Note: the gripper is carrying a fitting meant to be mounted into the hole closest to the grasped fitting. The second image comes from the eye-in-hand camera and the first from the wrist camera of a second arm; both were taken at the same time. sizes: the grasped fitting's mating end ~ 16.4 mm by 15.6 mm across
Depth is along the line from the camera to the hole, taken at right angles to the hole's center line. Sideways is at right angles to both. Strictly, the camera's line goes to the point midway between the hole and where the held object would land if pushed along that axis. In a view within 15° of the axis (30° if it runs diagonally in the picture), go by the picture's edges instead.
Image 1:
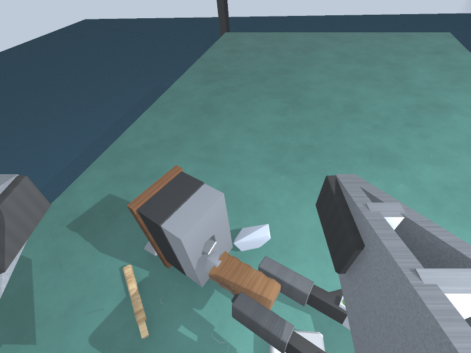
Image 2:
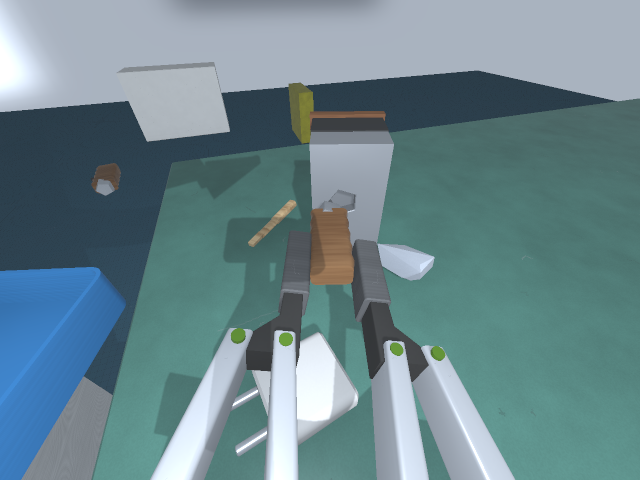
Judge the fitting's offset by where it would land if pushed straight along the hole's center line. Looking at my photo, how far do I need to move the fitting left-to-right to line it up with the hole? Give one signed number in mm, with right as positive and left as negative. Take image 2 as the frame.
+9.2 mm
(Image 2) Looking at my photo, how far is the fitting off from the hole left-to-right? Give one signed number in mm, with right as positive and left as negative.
-9.2 mm
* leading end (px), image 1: (209, 260)
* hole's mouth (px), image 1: (209, 245)
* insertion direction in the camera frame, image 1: [-0.81, -0.37, 0.45]
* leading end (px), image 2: (328, 210)
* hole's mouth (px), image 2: (342, 202)
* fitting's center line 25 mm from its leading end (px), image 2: (329, 234)
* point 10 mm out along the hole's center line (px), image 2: (343, 211)
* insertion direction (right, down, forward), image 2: [0.03, -0.66, 0.75]
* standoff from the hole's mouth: 8.3 mm
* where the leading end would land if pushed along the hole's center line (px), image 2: (328, 203)
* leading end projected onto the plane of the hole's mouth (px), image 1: (201, 254)
